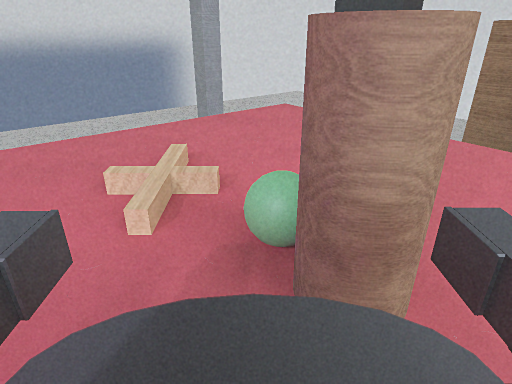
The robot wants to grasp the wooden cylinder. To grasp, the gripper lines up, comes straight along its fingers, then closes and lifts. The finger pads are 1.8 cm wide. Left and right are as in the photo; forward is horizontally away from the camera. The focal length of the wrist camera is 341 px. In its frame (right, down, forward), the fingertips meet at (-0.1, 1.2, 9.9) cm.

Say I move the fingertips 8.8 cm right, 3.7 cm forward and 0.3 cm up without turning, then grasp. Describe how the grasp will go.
A finger hits the wooden cylinder on the way in.
